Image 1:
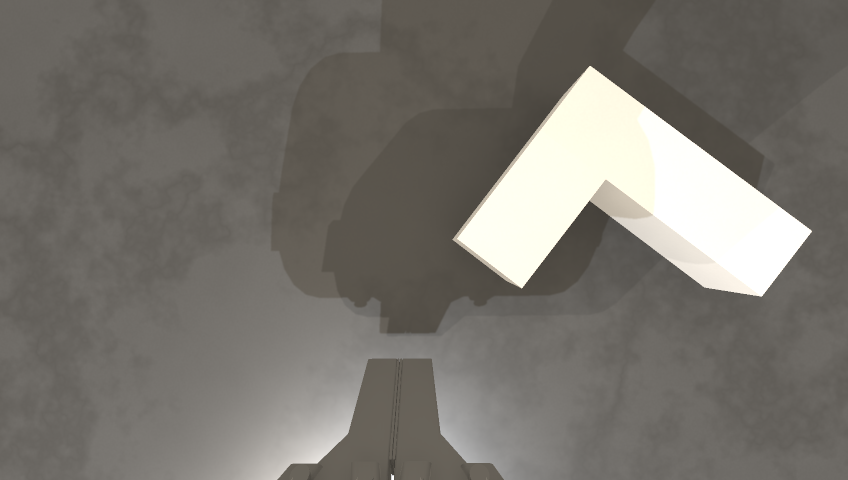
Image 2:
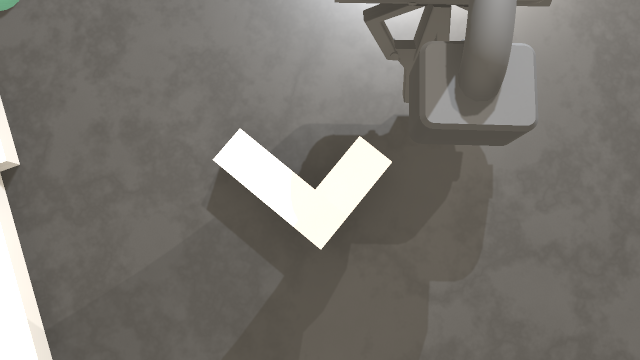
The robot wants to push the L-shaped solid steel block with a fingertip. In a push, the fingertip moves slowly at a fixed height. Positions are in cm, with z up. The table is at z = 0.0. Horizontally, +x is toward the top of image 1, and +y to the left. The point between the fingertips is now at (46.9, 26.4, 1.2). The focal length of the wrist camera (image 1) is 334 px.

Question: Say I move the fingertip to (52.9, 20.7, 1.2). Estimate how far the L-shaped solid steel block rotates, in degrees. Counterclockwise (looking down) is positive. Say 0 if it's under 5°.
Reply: -11

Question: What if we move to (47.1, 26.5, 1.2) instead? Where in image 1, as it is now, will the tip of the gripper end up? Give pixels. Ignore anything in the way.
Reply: (398, 360)

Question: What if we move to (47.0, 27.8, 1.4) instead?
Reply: (358, 365)
